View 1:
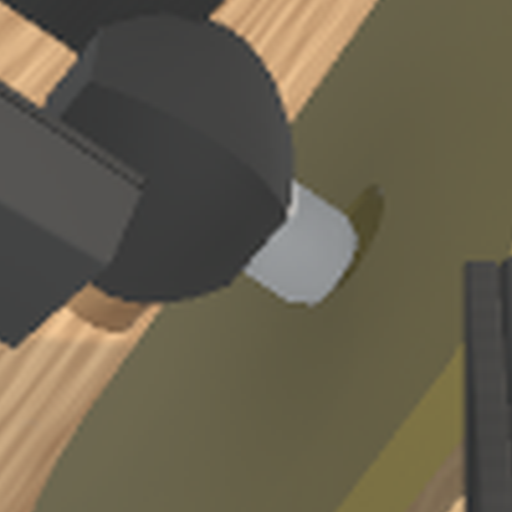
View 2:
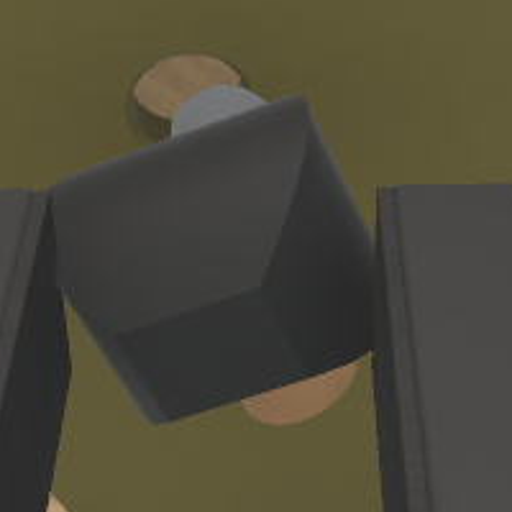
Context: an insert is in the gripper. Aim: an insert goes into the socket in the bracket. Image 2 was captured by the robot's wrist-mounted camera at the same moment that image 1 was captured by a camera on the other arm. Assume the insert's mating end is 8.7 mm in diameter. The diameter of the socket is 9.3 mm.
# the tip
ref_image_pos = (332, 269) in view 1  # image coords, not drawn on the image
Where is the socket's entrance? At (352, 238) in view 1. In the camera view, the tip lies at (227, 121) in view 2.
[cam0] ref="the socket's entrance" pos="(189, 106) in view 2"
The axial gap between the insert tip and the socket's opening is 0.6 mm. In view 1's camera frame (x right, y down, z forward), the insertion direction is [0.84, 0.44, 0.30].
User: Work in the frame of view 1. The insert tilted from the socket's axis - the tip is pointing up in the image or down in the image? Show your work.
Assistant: Tip at (332, 269)
20 mm back along its center line: (141, 139)
If it were straight, that would be at (127, 167)
The difference has a component of 31.1 px up in the image
At about 12.05 px/mm, that's 31.1 / 12.05 = 2.6 mm
Its back end leans asin(2.6 / 20) = 7° that way, so its tip points down in the image
Answer: Down
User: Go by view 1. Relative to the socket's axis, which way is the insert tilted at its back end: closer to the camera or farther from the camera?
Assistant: Farther
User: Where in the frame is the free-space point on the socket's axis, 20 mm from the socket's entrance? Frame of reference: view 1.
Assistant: (149, 136)
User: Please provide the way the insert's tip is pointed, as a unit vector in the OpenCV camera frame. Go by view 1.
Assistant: [0.79, 0.56, 0.25]
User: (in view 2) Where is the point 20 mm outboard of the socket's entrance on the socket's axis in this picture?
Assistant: (213, 272)
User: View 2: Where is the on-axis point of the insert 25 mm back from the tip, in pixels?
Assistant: (215, 330)
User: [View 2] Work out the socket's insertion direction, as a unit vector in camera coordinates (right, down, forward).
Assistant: [-0.13, -0.57, 0.81]
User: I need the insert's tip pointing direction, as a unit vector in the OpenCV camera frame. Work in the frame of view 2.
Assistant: [0.00, -0.54, 0.84]
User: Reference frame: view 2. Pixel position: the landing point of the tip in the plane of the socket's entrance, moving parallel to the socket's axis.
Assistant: (226, 117)
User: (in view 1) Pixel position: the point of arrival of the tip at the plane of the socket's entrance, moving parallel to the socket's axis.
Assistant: (338, 272)
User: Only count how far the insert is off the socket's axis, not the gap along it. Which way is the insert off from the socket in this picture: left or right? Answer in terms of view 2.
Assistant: right
